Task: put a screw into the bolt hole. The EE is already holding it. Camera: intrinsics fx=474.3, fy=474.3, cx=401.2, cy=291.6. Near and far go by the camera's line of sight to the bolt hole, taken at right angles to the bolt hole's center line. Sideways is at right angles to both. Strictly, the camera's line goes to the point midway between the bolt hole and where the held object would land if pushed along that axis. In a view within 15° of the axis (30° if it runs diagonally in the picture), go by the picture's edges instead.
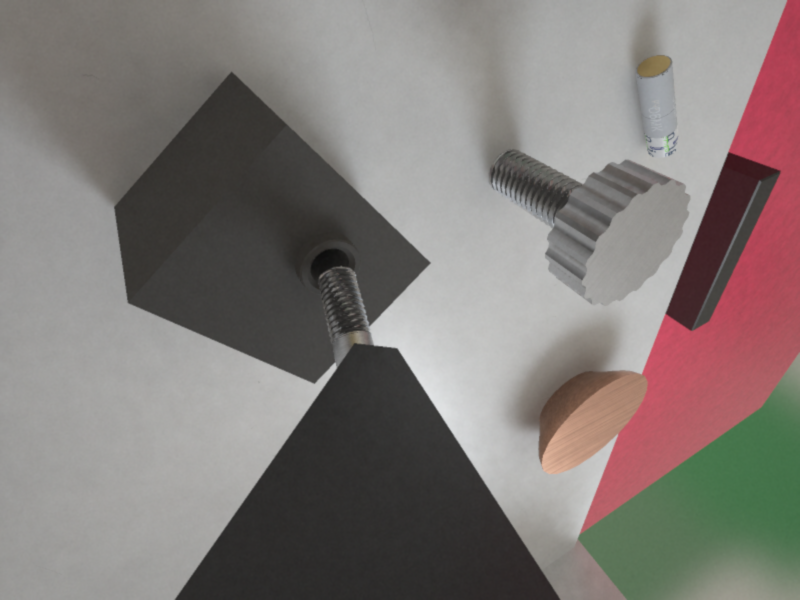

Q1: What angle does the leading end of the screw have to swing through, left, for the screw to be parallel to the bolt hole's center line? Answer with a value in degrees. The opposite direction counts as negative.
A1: 19

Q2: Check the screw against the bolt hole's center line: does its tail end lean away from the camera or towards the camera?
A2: Away

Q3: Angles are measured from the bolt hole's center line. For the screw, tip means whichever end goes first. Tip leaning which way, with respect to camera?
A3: Toward the camera.

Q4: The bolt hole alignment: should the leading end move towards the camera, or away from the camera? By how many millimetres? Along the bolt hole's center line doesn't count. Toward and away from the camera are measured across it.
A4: Towards, 1 mm

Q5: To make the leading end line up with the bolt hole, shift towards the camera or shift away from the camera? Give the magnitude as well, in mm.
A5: Towards, 1 mm
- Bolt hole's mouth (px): (331, 269)
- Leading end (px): (336, 276)
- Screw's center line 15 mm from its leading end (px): (348, 327)
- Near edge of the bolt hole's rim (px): (322, 255)
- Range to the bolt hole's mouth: 12.4 cm
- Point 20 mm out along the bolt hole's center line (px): (364, 313)
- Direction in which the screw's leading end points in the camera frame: [-0.26, -0.84, 0.48]
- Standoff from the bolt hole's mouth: 2 mm
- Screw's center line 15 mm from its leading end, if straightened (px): (360, 310)
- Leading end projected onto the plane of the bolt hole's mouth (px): (333, 272)
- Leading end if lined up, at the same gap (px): (334, 273)
